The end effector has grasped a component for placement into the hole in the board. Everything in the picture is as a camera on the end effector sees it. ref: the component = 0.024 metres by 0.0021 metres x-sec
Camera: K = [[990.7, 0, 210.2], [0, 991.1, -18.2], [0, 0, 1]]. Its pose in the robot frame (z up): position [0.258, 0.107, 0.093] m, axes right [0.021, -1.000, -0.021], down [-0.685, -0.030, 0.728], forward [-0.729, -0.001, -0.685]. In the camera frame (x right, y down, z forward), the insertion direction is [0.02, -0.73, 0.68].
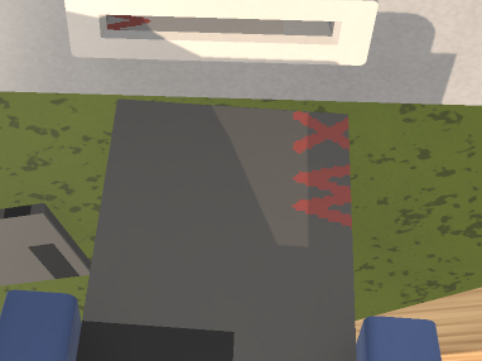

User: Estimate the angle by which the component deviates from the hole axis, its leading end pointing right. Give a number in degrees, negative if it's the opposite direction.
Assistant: 3

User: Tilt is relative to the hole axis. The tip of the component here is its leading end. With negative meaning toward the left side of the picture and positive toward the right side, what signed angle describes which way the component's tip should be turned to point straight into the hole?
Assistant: -3°

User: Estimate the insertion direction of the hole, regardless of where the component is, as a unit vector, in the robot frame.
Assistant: [0.00, 0.00, -1.00]

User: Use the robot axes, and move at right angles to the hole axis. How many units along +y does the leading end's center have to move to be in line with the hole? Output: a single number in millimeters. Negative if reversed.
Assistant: 1.5

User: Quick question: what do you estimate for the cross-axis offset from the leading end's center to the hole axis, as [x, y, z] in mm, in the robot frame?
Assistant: [3.9, 1.5, 0.0]

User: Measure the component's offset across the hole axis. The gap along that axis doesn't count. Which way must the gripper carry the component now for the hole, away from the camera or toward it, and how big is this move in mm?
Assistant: Toward the camera, 3.9 mm.

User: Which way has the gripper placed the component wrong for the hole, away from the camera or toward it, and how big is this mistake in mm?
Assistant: Away from the camera, 3.9 mm.

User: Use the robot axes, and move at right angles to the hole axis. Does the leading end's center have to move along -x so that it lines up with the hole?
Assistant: No

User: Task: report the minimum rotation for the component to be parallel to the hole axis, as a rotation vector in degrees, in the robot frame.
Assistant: [3, 1, 0]
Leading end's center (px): (232, 111)
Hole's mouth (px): (219, 29)
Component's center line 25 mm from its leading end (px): (217, 345)
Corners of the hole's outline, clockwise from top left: (105, 18), (335, 25), (332, 41), (106, 34)
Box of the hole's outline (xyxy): [105, 18, 335, 41]
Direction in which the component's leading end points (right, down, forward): [0.07, -0.73, 0.68]
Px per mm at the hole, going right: 9.3
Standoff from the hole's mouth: 7.8 mm
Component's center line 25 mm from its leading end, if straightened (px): (230, 345)
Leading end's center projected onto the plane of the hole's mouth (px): (232, 53)
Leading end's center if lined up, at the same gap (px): (218, 88)
